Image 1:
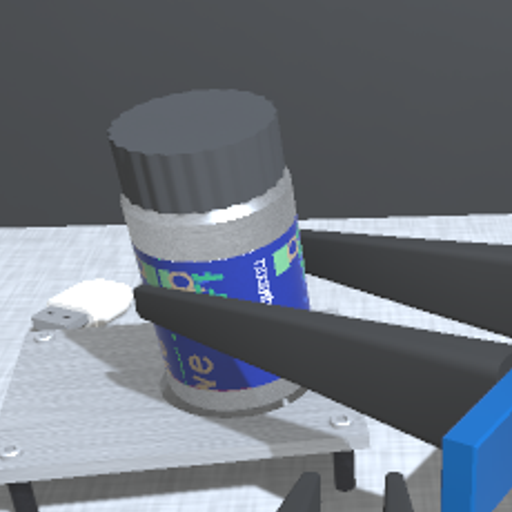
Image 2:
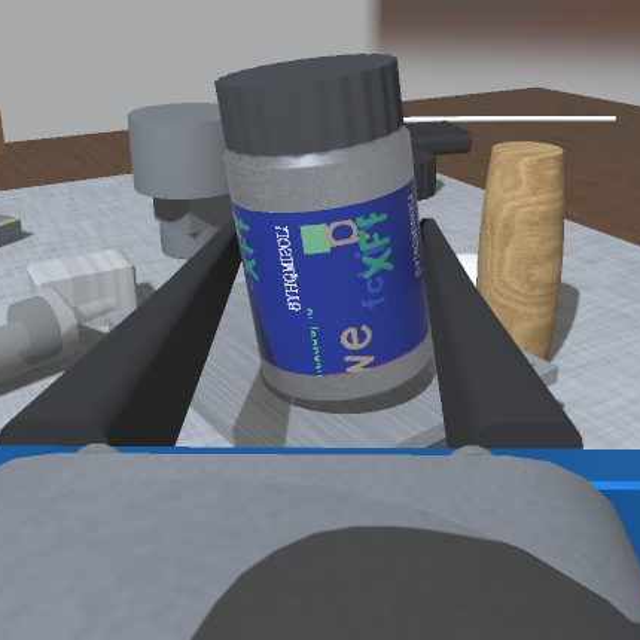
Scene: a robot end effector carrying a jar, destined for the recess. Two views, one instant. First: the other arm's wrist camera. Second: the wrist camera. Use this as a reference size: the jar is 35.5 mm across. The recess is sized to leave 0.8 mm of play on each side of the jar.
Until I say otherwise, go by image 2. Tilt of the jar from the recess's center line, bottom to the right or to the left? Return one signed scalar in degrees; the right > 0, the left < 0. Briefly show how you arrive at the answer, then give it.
Bottom at [348, 362]
50 mm back along its center line: [314, 128]
If it were straight, that would be at [347, 126]
The difference has a component of 32.9 px to the left
At about 5.31 px/mm, that's 32.9 / 5.31 = 6.2 mm
Its upper end leans asin(6.2 / 50) = 7° that way, so its bottom points to the right
Final answer: +7
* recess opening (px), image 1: [237, 378]
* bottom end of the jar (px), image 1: [244, 372]
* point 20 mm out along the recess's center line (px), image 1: [228, 301]
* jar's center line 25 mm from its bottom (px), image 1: [225, 280]
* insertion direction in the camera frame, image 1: [0.01, 0.82, 0.57]
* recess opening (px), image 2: [347, 366]
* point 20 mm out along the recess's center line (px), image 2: [347, 279]
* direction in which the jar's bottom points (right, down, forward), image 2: [0.12, 0.94, 0.32]
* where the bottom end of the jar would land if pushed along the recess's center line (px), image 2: [348, 371]
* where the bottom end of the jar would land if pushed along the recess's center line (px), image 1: [245, 380]
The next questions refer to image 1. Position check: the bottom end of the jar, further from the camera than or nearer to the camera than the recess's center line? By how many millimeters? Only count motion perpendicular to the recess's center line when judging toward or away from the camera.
1.3 mm nearer
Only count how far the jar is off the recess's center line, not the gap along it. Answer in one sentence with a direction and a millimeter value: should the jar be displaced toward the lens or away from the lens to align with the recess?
It should be displaced 1.3 mm away from the lens.
